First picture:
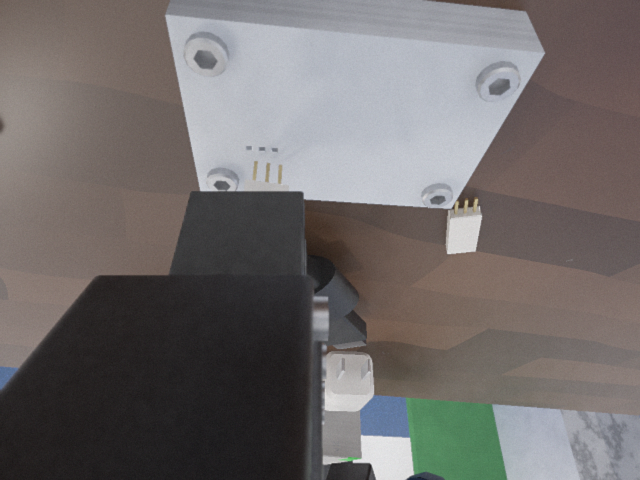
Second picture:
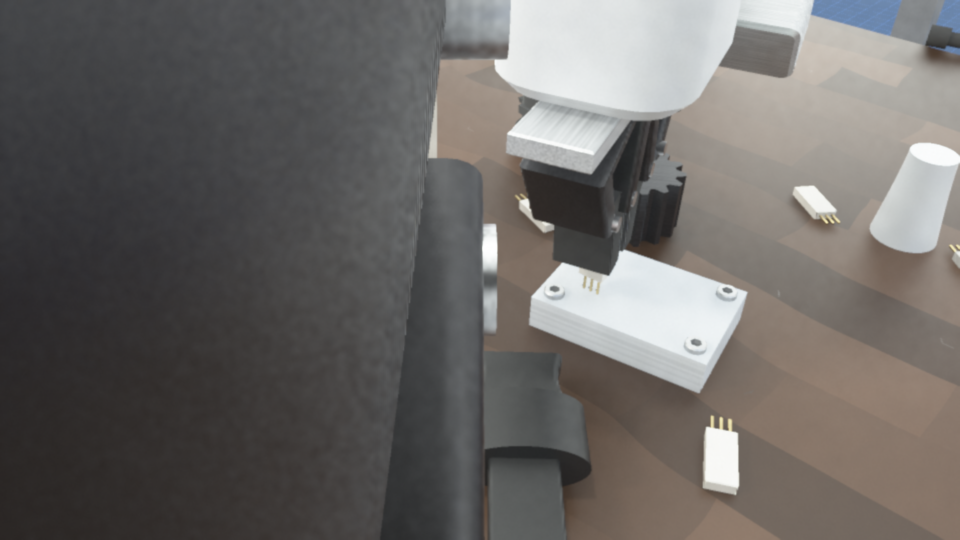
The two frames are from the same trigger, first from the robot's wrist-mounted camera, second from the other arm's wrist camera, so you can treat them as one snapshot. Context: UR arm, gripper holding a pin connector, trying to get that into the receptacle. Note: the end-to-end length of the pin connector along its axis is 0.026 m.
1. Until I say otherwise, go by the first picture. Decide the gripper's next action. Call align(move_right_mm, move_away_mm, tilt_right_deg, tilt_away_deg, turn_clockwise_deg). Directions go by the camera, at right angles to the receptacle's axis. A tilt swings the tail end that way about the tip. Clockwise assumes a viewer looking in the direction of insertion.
align(-1.6, -2.9, 0, 0, -6)
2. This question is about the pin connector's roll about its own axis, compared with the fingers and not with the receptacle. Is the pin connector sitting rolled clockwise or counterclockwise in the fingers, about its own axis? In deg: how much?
12° clockwise
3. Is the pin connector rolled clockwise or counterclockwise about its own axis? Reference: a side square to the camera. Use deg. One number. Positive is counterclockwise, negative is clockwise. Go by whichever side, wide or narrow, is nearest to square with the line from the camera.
-3
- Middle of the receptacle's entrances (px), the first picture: (261, 149)
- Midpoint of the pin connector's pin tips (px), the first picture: (268, 164)
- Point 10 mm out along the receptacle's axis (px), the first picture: (258, 188)
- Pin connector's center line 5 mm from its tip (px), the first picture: (266, 182)
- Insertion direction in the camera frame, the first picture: [0.00, -0.84, 0.54]
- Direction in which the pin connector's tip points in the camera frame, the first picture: [0.00, -0.84, 0.54]
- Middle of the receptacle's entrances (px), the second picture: (590, 287)
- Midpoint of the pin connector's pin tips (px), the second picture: (590, 290)
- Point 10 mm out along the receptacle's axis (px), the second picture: (593, 263)
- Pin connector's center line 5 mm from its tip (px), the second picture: (592, 278)
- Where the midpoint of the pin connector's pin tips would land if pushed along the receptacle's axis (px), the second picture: (590, 293)
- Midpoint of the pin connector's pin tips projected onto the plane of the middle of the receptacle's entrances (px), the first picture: (268, 160)
